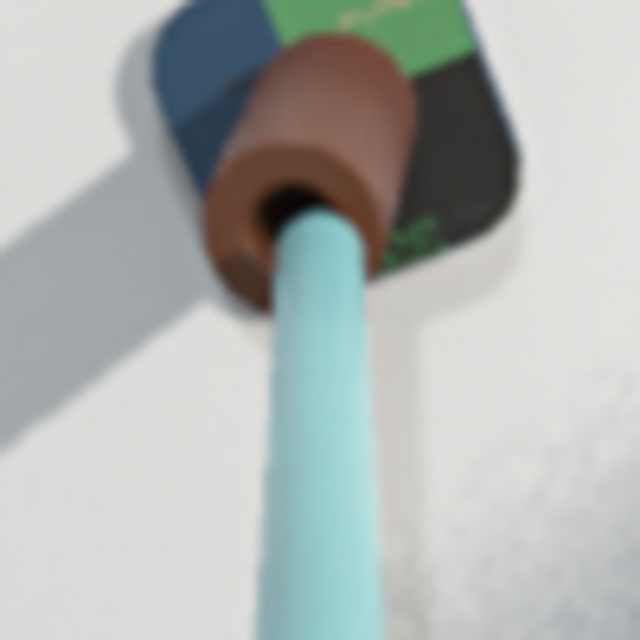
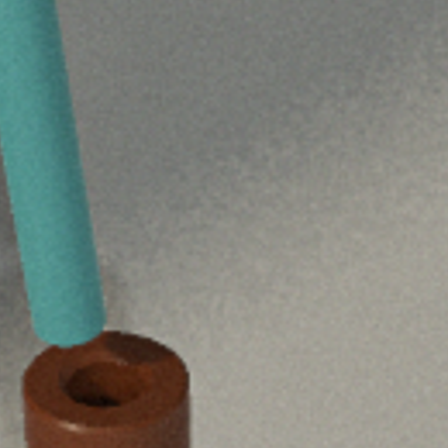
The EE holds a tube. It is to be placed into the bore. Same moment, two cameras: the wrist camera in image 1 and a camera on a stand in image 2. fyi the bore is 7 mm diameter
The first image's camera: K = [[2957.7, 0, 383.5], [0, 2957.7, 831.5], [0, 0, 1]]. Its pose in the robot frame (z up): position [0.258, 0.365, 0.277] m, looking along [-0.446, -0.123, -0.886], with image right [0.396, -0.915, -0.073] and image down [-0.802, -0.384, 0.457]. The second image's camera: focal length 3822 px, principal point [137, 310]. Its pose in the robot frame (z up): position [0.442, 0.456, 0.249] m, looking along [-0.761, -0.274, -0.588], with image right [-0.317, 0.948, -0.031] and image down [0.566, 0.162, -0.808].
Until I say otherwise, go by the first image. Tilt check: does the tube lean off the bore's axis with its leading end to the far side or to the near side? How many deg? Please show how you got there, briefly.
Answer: Leading end at [320, 257]
50 mm back along its center line: [319, 421]
If it were straight, that would be at [248, 481]
The difference has a component of 77.6 px to the near side
At about 14.85 px/mm, that's 77.6 / 14.85 = 5.2 mm
Its back end leans asin(5.2 / 50) = 6° that way, so its leading end points to the far side
Answer: 6° to the far side
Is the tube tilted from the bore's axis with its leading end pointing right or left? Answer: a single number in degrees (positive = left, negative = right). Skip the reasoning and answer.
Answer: 3
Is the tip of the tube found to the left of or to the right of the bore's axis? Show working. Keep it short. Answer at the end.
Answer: Leading end at [320, 257], bore at [292, 231]
Gap along the axis ≈ 6.6 mm
Pushed straight in, it lands at [327, 233]
Its miss has a component of 34.4 px right
Scale that way ≈ 12.46 px/mm
Offset = 34.4 / 12.46 = 2.8 mm
Answer: right
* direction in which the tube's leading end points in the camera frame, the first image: [-0.02, -0.39, 0.92]
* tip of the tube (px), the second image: [70, 320]
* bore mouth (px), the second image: [105, 378]
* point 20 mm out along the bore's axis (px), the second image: [97, 193]
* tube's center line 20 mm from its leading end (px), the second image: [40, 144]
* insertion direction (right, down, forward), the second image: [0.03, 0.81, 0.59]
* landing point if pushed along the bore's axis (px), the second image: [73, 380]
